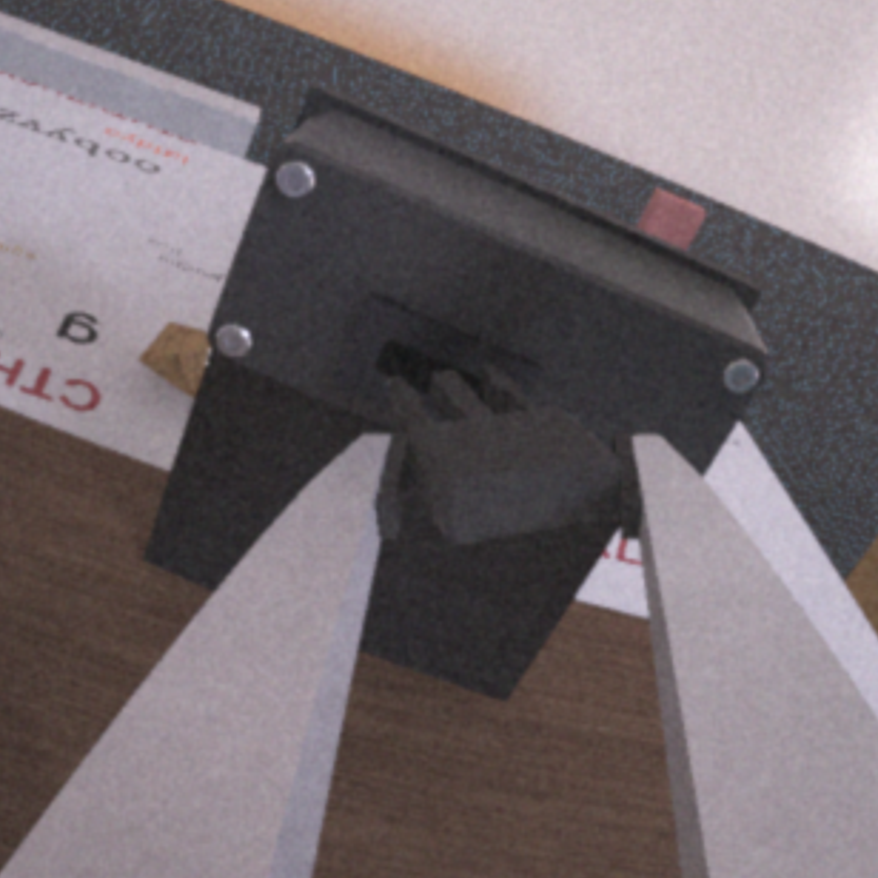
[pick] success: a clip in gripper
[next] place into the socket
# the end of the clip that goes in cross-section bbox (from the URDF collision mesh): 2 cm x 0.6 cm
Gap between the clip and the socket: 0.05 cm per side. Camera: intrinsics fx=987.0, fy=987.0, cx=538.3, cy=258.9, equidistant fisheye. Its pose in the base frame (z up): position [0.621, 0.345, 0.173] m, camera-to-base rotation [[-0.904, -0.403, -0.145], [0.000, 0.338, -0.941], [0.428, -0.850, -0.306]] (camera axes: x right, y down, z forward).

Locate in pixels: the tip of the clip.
(442, 387)
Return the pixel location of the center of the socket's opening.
(435, 377)
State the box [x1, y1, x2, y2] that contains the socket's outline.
[371, 337, 498, 417]
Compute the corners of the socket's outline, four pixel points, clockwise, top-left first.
(386, 337), (498, 385), (482, 417), (371, 370)
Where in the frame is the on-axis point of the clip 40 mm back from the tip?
(517, 479)
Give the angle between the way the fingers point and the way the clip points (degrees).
21 deg
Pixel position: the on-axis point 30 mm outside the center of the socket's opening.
(415, 469)
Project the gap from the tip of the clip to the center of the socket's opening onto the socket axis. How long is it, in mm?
4.7 mm
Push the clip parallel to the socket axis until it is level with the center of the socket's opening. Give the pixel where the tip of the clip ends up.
(445, 374)
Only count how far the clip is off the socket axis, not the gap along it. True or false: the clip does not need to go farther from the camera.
False
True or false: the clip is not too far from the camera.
True
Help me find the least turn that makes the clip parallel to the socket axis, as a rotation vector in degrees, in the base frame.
[-16, 0, -14]
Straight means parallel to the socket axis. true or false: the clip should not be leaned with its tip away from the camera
true
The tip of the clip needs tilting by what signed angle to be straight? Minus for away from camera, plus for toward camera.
+13°
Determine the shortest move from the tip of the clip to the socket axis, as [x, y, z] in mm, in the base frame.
[1.3, 0.0, -1.3]
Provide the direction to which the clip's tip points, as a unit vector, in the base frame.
[0.24, -0.93, -0.27]
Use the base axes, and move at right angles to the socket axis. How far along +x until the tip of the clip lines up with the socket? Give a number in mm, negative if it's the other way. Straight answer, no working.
1.3
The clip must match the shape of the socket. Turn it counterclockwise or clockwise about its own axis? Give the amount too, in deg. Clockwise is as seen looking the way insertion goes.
Clockwise, 25 deg
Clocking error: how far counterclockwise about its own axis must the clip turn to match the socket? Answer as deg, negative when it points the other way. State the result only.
-25
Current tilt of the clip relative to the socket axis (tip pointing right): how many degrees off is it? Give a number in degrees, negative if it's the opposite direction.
-17
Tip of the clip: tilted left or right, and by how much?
Left by 17°
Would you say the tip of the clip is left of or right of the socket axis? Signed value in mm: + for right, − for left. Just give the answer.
1.6
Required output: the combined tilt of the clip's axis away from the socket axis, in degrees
21 deg
